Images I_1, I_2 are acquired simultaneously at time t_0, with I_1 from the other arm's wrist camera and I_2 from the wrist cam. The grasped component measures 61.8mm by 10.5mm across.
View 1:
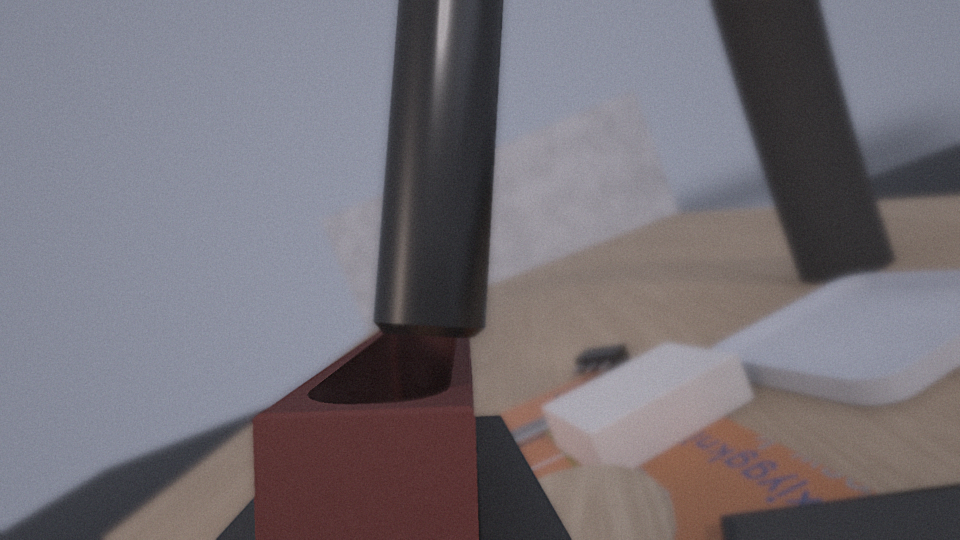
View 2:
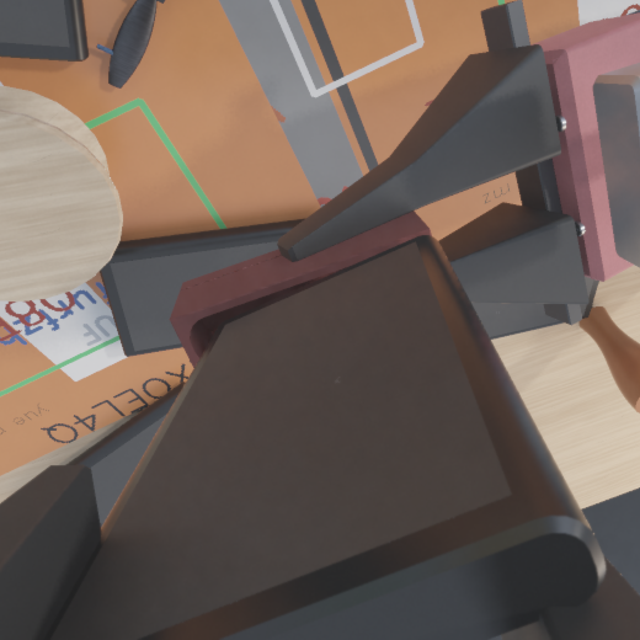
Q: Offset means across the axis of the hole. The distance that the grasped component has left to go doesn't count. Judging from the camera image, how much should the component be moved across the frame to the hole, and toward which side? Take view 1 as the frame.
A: 2 mm toward the left
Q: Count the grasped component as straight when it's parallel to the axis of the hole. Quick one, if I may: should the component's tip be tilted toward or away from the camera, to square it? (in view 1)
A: Away
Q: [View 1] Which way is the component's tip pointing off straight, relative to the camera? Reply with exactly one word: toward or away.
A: toward
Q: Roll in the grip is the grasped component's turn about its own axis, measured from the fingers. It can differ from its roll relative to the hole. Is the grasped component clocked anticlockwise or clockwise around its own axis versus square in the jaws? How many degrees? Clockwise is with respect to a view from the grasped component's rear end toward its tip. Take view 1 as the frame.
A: Anticlockwise, 24.2°
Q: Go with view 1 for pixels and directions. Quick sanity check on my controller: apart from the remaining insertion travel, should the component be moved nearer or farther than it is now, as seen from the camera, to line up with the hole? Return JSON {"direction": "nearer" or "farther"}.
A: {"direction": "farther"}
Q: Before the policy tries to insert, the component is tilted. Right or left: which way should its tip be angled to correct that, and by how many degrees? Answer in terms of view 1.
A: Right, 5.7 degrees
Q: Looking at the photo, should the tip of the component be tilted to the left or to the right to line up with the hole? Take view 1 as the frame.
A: To the right.
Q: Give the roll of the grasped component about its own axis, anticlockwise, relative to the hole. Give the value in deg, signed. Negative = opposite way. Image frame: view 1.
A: +6.2
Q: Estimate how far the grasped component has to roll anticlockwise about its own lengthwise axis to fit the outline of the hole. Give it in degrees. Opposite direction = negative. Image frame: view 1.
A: -6.2
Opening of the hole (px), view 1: [409, 347]
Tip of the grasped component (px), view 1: [422, 330]
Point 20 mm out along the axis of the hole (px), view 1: [405, 217]
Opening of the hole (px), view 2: [313, 306]
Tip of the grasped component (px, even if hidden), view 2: [329, 296]
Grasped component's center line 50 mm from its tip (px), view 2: [317, 383]
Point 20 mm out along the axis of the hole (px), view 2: [318, 338]
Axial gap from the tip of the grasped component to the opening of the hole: 3 mm
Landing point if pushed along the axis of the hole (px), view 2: [328, 291]
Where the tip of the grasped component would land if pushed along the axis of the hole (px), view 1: [422, 352]
